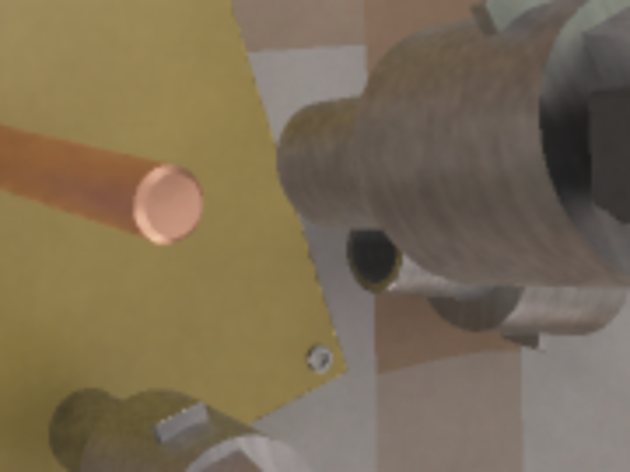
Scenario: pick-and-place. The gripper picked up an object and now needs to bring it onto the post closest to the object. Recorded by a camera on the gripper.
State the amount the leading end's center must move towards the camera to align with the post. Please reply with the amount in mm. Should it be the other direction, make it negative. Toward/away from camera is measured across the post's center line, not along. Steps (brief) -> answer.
Leading end at (329, 165), post at (173, 205)
Gap along the axis ≈ 19.6 mm
Pushed straight on, it lands at (223, 144)
Its miss has a component of 35.3 px away from the camera
Scale that way ≈ 7.04 px/mm
Offset = 35.3 / 7.04 = 5.0 mm
Answer: 5.0

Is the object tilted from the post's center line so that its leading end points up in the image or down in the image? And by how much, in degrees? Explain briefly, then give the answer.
Leading end at (329, 165)
30 mm back along its center line: (548, 144)
If it were straight, that would be at (555, 209)
The difference has a component of 61.0 px up in the image
At about 11.15 px/mm, that's 61.0 / 11.15 = 5.5 mm
Its rear end leans asin(5.5 / 30) = 11° that way, so its leading end points down in the image
Answer: Down, 11 degrees

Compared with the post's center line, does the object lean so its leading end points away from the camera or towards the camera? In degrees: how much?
Away, 3 degrees

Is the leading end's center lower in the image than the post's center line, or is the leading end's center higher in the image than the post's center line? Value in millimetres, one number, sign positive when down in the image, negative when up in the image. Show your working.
Leading end at (329, 165), post at (173, 205)
Gap along the axis ≈ 19.6 mm
Pushed straight on, it lands at (223, 144)
Its miss has a component of 71.3 px up in the image
Scale that way ≈ 8.12 px/mm
Offset = 71.3 / 8.12 = 8.8 mm
Answer: -8.8

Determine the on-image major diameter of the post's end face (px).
64 px

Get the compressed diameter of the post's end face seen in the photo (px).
56 px

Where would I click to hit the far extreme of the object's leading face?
(383, 177)

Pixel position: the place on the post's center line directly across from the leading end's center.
(274, 234)
